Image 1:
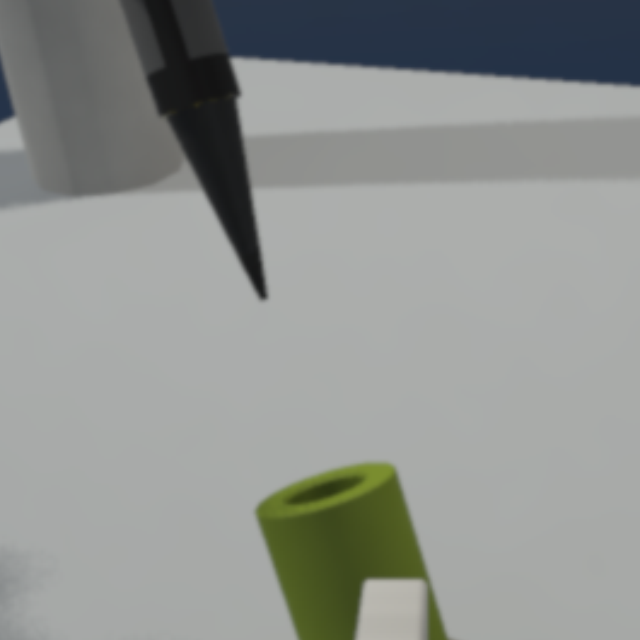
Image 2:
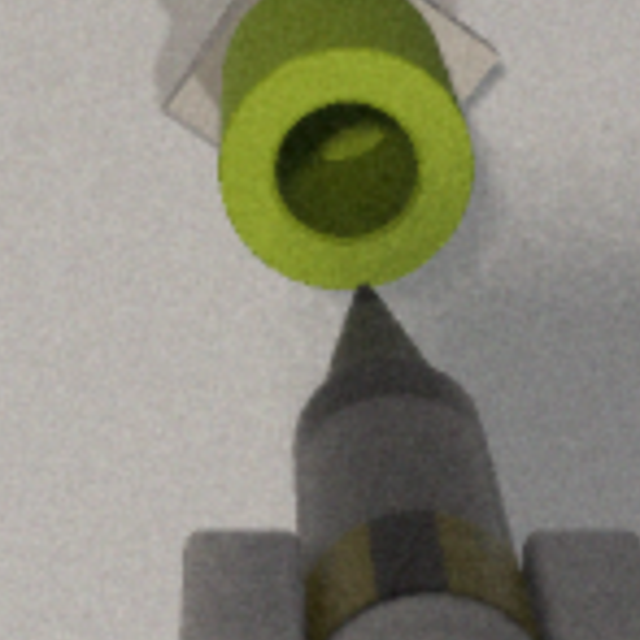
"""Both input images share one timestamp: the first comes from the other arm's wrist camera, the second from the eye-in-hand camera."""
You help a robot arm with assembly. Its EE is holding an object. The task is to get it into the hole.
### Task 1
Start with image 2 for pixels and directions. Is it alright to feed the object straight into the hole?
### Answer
Yes. It's lined up and straight, so slide it straight in.
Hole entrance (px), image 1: [325, 487]
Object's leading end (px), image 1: [264, 299]
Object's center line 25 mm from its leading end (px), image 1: [226, 183]
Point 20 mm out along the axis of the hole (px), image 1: [297, 402]
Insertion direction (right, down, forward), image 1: [0.27, 0.93, 0.24]
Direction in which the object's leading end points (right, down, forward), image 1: [0.28, 0.93, 0.24]
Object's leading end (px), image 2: [363, 289]
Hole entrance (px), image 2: [346, 172]
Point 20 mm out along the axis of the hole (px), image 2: [353, 222]
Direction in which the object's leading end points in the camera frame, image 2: [0.00, -0.37, 0.93]
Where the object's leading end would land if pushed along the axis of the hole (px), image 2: [346, 172]
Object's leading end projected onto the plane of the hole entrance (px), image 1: [325, 487]
